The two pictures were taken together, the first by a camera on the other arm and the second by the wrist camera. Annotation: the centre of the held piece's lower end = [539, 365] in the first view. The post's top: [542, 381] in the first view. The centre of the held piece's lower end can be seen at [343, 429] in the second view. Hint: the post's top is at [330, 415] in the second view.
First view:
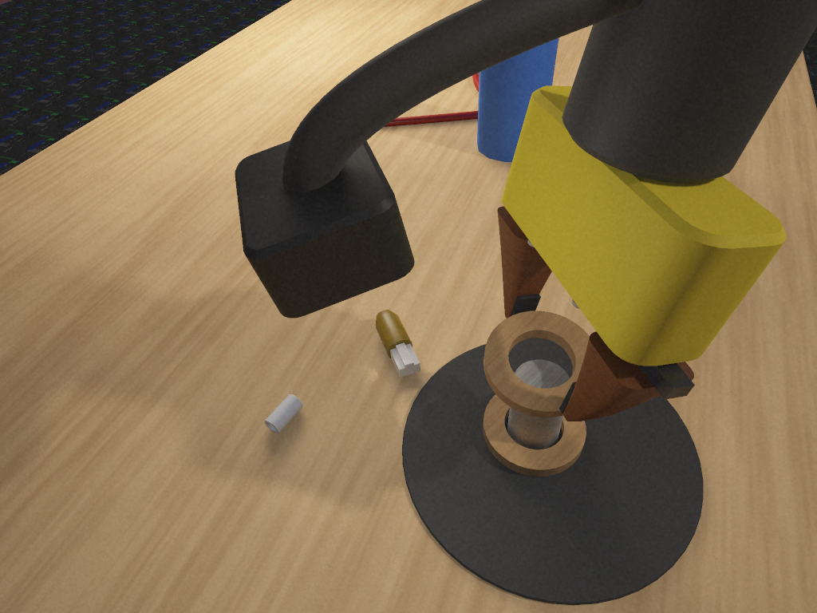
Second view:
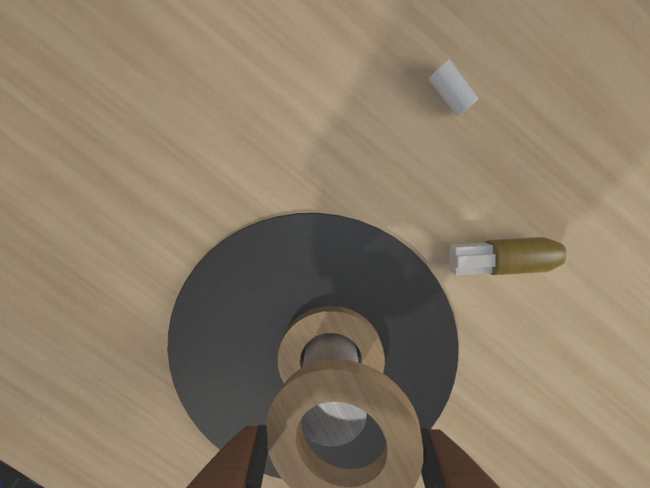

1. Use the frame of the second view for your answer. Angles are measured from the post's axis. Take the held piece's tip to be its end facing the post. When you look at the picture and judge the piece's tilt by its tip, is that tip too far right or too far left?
The tip is too far right.

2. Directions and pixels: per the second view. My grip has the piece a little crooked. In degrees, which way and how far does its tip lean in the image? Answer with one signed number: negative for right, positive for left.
-10°

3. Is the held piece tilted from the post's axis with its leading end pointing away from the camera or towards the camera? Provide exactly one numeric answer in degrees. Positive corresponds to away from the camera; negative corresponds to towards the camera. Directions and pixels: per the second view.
3

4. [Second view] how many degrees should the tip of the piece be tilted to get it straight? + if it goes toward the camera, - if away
+3°

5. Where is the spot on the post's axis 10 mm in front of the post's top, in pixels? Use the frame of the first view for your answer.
[544, 366]

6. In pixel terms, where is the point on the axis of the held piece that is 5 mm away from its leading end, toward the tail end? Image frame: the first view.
[541, 359]

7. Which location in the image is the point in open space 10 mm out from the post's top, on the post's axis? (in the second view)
[330, 439]

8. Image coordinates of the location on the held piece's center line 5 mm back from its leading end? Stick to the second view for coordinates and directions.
[341, 441]

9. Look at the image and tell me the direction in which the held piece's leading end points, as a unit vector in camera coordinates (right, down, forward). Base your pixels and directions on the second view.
[0.20, -0.13, 0.97]

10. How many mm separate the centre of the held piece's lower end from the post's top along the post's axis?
6.1 mm

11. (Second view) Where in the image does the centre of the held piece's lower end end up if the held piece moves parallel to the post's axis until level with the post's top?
[342, 415]

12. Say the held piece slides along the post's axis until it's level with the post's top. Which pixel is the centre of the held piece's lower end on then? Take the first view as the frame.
[537, 374]

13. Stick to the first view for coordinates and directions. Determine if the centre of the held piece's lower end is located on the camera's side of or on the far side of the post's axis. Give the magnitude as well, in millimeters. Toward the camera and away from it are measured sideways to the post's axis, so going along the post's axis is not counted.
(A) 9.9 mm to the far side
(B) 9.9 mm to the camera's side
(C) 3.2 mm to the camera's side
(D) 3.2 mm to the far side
D

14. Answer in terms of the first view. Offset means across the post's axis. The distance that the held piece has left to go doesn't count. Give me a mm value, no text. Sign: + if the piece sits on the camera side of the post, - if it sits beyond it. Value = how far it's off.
-3.2

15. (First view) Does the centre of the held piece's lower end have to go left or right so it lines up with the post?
right

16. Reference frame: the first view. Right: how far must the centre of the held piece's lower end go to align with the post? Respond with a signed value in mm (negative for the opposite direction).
2.2
